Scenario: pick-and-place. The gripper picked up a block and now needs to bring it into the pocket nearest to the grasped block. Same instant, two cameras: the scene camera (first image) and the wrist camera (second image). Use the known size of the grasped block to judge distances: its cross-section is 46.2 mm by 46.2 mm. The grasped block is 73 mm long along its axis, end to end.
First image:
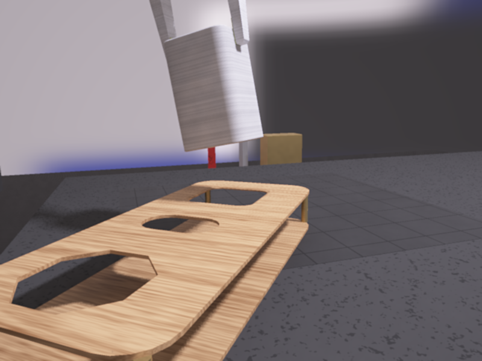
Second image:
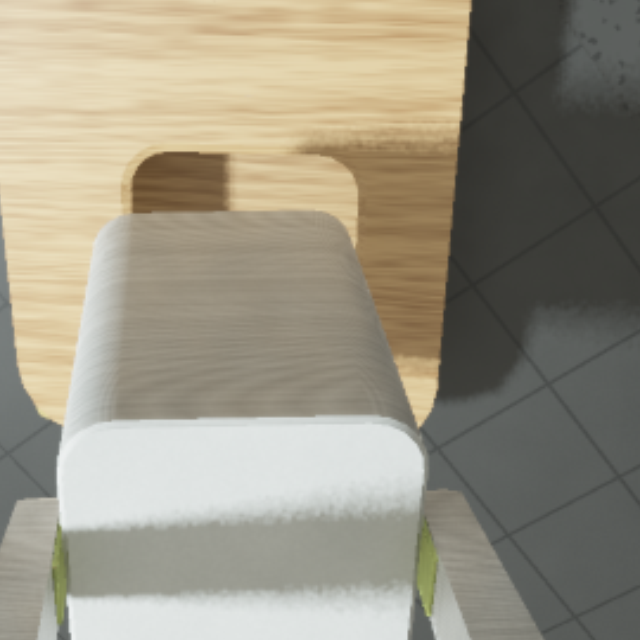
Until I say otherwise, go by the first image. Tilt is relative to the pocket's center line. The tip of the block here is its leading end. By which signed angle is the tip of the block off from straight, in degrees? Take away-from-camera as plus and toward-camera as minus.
-5°
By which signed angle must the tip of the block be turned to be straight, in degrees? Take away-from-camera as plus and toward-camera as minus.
+5°
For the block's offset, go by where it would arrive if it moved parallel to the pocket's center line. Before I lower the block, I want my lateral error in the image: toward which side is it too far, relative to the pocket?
The left.
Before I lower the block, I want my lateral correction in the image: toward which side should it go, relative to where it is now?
The right.
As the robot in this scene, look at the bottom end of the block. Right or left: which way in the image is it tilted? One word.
right
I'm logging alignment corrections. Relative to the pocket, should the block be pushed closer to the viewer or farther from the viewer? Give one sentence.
It should be pushed farther from the viewer.
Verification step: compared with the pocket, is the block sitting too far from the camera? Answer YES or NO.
NO
